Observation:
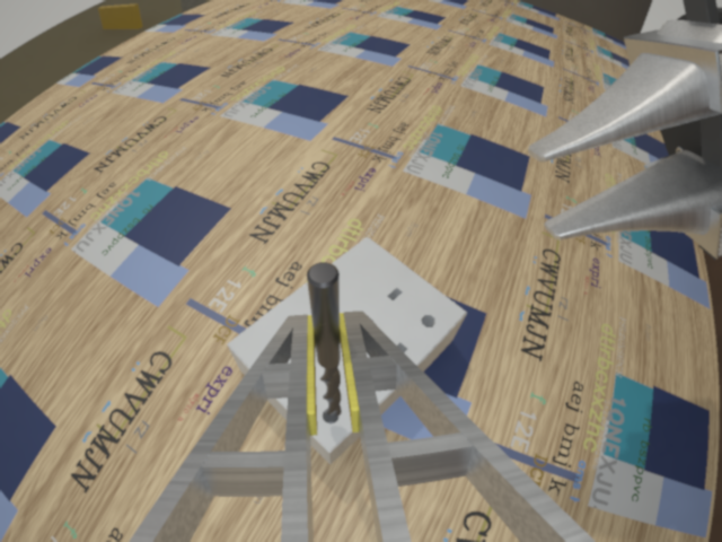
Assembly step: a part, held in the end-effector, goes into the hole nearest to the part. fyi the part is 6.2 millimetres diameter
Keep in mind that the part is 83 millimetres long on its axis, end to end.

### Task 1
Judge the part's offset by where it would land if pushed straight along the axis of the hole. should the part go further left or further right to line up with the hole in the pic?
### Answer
further left
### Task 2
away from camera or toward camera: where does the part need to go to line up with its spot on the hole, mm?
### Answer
away from camera, 1 mm
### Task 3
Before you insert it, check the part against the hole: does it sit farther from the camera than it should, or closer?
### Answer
Closer
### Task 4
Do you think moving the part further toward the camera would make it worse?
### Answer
Yes
